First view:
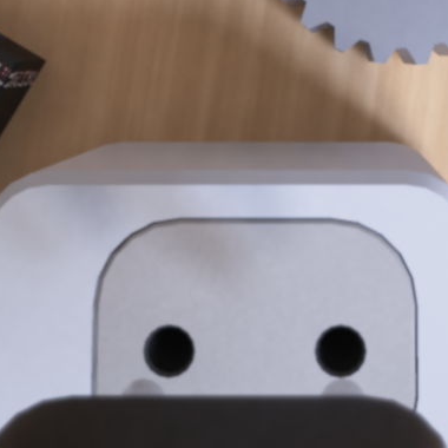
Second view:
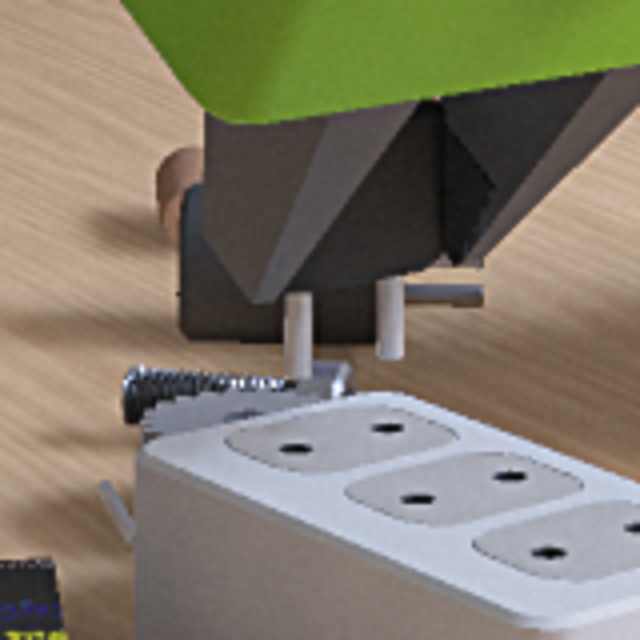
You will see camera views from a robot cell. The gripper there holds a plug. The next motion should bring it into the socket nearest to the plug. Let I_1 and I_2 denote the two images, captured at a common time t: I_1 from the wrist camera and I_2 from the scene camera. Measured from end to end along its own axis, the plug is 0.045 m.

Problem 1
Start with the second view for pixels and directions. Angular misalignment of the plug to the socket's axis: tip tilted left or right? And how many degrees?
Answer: 0°
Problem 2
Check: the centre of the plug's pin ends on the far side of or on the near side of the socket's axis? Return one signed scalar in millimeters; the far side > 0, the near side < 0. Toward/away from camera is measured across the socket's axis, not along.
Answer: -0.1
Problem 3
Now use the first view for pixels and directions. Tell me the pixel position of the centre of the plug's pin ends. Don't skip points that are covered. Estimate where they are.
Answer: x=243, y=400
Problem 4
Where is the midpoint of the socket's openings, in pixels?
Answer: x=254, y=351
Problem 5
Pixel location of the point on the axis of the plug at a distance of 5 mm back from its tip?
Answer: x=237, y=423
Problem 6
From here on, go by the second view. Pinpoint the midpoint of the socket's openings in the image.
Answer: x=341, y=438
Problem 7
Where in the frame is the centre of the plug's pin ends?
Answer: x=344, y=367
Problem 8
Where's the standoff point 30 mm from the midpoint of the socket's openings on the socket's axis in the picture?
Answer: x=344, y=264
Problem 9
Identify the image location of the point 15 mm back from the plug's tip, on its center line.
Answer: x=345, y=280
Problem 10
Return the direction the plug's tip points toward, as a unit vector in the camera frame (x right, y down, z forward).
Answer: [-0.04, 0.98, 0.22]
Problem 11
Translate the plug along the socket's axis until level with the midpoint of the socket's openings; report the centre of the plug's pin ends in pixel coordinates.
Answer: x=343, y=438
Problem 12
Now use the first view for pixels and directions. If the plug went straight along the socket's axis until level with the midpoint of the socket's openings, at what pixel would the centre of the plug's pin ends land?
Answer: x=255, y=353
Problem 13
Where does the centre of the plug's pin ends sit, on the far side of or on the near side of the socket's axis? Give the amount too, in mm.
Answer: far side, 0.2 mm
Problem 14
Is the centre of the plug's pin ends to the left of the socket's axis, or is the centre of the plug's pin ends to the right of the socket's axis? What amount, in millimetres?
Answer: right, 0.2 mm
